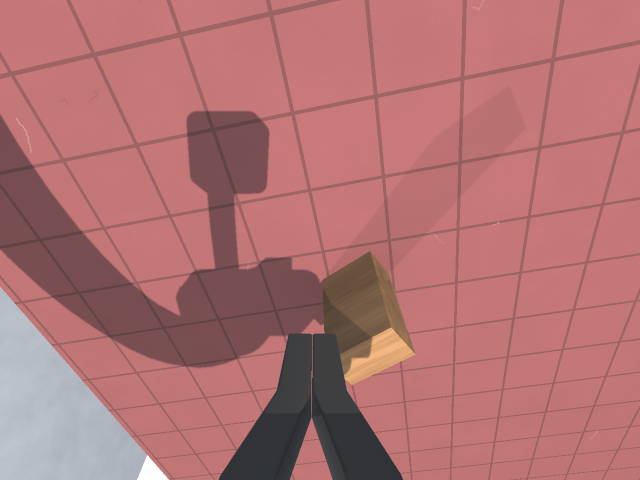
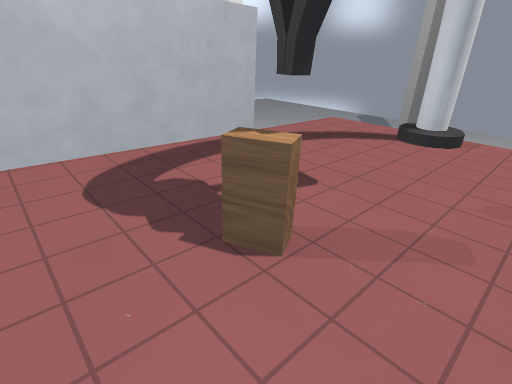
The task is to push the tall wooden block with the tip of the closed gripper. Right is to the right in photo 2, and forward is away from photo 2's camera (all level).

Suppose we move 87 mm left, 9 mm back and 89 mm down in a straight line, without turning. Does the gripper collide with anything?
No
